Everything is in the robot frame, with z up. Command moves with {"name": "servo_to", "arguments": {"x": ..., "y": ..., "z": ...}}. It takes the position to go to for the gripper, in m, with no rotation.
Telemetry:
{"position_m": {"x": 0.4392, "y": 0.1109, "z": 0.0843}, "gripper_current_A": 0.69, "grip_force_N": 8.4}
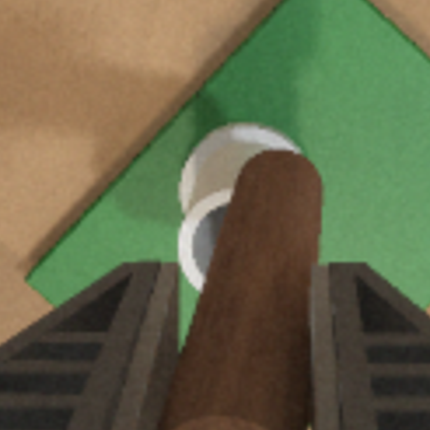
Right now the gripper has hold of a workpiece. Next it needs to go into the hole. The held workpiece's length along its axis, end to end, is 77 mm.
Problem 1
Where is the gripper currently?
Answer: {"x": 0.4392, "y": 0.1109, "z": 0.0843}
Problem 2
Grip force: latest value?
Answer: 8.4 N
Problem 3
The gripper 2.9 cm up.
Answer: {"name": "servo_to", "arguments": {"x": 0.4392, "y": 0.1109, "z": 0.1133}}
